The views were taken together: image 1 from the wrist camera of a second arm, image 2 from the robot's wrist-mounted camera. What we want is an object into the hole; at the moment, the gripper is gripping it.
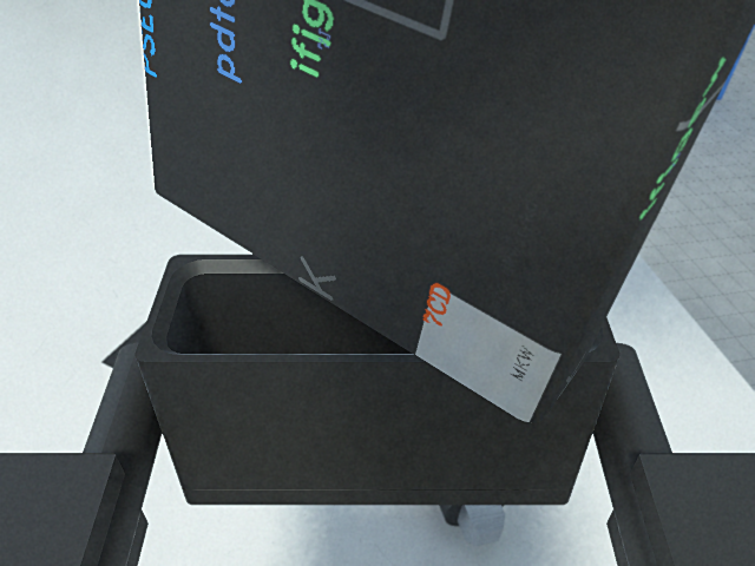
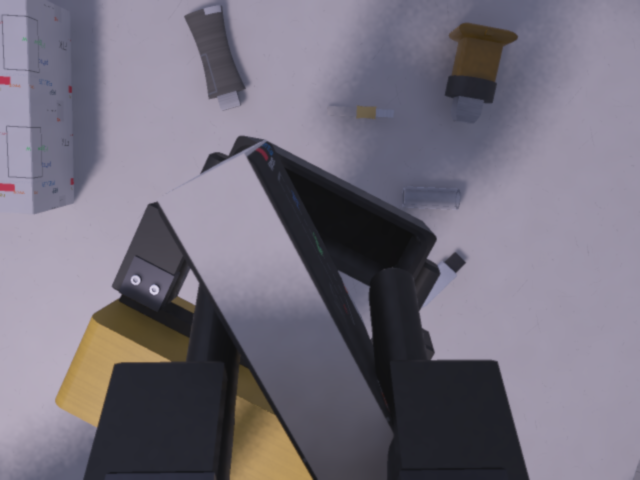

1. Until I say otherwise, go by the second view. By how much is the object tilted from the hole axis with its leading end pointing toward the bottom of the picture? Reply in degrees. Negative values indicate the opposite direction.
-3
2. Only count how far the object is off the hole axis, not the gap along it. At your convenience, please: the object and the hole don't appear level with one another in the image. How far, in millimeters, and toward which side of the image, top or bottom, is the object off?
Toward the bottom, 7.1 mm
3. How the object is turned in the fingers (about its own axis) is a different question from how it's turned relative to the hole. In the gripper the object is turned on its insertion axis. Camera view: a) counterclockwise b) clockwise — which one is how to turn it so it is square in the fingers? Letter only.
b
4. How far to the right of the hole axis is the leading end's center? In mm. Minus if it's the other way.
-7.5
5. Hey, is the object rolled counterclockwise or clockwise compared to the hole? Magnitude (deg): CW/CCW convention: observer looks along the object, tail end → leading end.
36° clockwise
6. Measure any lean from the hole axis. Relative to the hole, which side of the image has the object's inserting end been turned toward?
Left
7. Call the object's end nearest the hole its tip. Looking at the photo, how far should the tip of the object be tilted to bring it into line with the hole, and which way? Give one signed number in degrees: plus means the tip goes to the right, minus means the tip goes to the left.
8°
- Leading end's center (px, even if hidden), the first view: [353, 266]
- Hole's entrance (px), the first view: [377, 303]
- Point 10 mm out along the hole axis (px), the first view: [377, 259]
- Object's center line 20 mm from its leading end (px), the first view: [372, 149]
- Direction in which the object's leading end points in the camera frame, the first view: [-0.14, 0.75, 0.65]
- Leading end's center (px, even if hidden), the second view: [294, 245]
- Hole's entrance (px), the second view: [321, 219]
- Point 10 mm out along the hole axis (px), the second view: [319, 222]
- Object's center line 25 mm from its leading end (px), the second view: [295, 263]
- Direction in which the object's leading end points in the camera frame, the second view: [-0.05, -0.19, 0.98]
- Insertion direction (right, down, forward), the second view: [0.08, -0.14, 0.99]
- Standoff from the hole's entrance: 16.7 mm
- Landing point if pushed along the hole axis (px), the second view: [300, 238]
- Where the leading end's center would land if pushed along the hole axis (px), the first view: [356, 344]
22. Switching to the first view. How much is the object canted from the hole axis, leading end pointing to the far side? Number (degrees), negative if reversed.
0
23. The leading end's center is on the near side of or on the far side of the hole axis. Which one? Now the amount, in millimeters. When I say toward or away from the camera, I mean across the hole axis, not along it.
9.7 mm to the near side
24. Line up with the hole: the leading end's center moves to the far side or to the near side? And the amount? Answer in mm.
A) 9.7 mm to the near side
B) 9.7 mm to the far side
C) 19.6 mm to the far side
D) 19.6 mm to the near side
B
